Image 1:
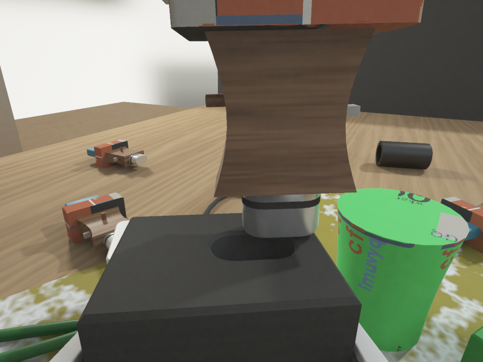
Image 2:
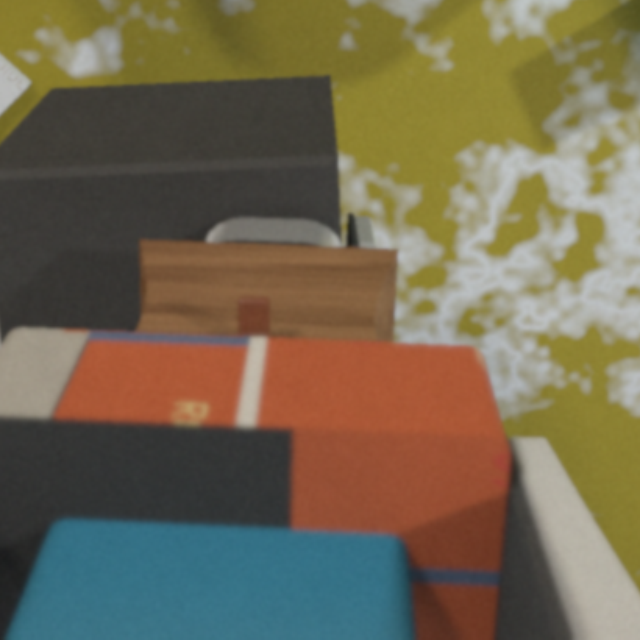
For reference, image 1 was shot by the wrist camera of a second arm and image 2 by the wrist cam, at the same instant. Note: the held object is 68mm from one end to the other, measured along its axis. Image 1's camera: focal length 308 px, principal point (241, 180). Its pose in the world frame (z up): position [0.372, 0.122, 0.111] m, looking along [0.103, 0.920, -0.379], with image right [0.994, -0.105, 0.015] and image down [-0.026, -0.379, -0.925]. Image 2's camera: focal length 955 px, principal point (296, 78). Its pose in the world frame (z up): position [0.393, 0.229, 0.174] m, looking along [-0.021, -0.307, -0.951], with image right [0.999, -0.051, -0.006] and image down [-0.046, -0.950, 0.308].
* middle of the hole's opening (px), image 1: (253, 243)
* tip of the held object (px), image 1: (280, 227)
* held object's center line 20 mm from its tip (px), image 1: (282, 132)
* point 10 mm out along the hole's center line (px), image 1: (254, 196)
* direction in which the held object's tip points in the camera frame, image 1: [0.02, 0.94, 0.34]
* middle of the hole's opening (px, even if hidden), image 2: (221, 284)
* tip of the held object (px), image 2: (273, 252)
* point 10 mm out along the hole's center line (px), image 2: (213, 329)
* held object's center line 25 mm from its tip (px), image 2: (255, 379)
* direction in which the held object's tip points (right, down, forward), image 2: [0.04, -0.26, 0.96]
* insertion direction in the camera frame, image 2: [0.01, -0.27, 0.96]
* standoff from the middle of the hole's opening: 0.0011 m
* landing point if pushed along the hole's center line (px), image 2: (274, 248)
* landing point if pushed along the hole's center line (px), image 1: (279, 231)
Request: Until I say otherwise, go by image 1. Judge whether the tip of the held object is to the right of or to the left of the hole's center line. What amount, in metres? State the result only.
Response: 0.0052 m right
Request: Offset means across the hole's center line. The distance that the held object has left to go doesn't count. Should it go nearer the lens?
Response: Yes
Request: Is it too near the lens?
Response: No
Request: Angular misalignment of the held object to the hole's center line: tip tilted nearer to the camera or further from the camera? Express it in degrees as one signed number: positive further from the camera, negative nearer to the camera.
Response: 0
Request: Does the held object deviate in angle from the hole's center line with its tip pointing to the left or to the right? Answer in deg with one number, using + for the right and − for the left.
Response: 2
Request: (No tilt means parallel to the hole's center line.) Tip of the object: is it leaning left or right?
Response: Right.
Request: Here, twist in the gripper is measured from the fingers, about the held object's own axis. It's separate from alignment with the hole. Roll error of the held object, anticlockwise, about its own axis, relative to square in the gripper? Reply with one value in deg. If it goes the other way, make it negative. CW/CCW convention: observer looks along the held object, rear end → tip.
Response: 0
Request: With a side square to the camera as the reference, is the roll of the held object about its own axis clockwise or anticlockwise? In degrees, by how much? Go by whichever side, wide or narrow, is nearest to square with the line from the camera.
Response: 9° anticlockwise
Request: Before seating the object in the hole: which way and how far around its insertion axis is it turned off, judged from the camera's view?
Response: clockwise 4°
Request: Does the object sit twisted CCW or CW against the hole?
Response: It sits twisted 4° CW.
